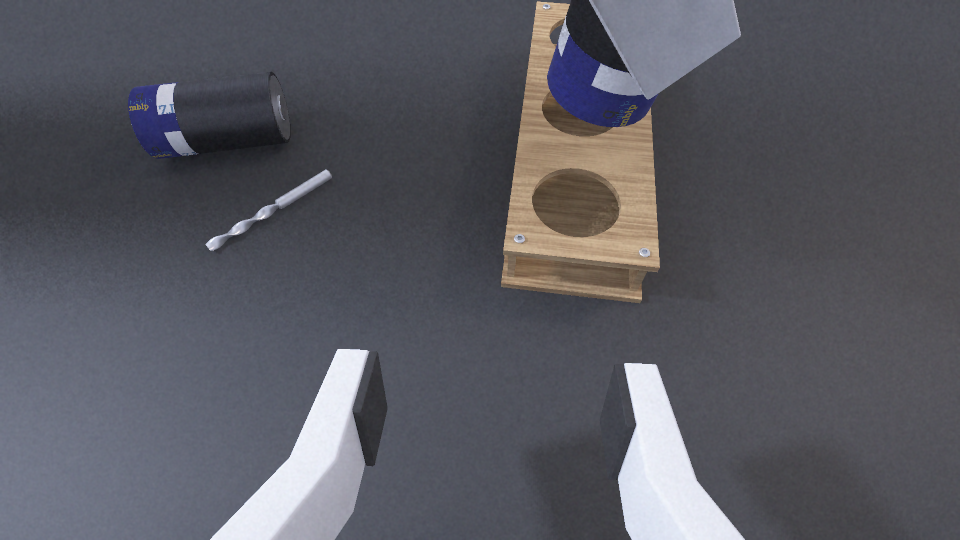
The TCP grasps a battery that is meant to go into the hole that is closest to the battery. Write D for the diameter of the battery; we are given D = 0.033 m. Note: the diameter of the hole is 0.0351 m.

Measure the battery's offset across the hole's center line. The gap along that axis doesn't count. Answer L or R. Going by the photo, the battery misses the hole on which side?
L
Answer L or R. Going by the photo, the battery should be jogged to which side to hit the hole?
R
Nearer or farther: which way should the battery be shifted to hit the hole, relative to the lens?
Farther
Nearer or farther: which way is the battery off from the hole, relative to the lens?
Nearer
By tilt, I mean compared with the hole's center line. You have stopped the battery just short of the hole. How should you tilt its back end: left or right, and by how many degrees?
Left, 9°
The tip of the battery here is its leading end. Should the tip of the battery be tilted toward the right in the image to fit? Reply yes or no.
yes
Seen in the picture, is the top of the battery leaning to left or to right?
right
